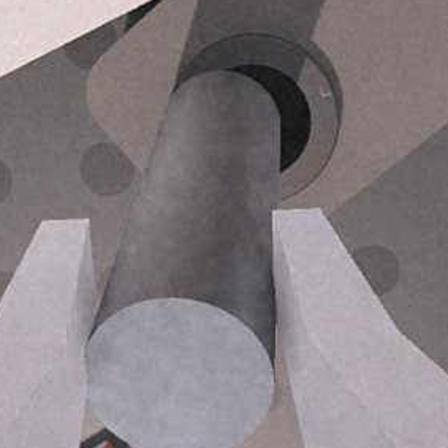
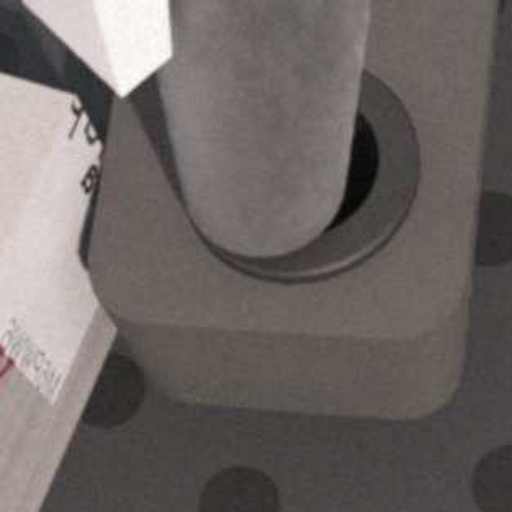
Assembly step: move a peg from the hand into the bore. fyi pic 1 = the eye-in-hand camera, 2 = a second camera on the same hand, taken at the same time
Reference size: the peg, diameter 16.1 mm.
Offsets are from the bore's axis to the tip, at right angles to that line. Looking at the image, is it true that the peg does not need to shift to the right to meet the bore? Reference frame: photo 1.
No
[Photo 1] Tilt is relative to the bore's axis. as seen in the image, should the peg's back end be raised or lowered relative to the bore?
it should be raised.
